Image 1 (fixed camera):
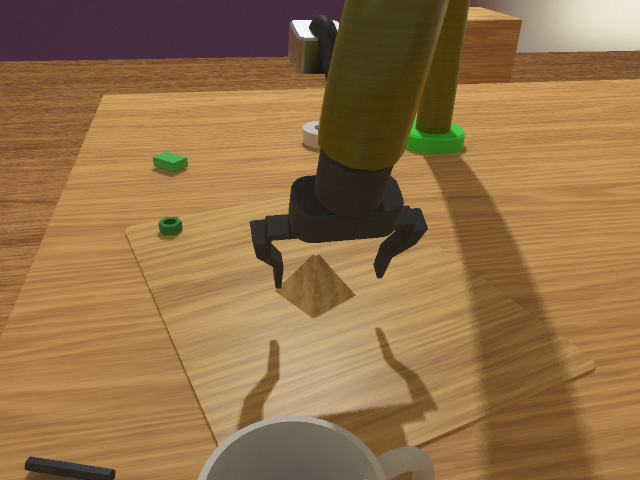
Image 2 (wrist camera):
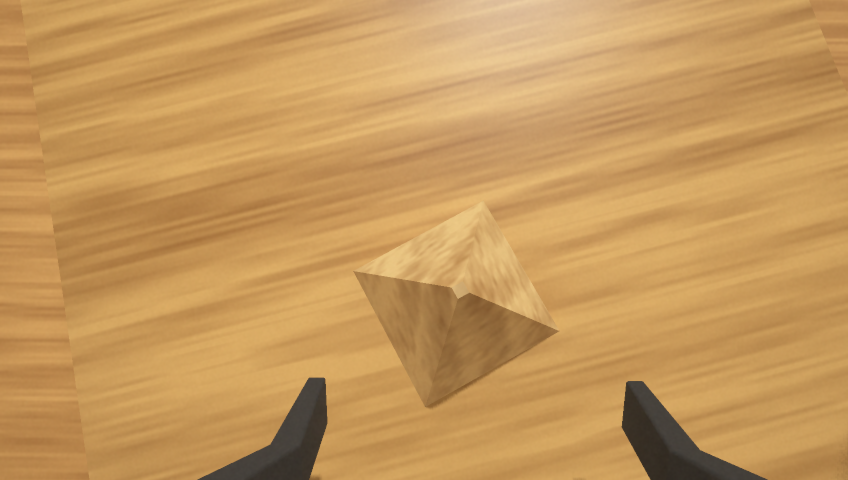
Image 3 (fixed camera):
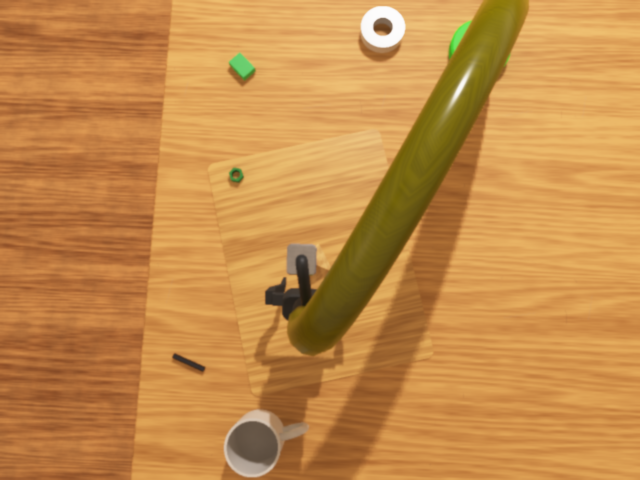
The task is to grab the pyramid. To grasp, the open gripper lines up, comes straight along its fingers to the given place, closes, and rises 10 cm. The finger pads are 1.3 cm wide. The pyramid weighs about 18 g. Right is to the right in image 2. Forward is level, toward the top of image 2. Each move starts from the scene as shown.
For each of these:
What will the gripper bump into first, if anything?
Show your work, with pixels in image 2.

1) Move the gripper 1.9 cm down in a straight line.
Path of the gripper's tip: [474, 403] to [469, 396]
Height above the table: 3.4 cm to 1.5 cm
Nothing is in the way.
Answer: Nothing

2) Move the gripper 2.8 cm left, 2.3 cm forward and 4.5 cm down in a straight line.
Path of the gripper's tip: [474, 403] to [379, 317]
Height above the table: 3.4 cm to -1.1 cm
After 3.6 cm, a finger hits the pyramid at [534, 326].
Answer: The pyramid
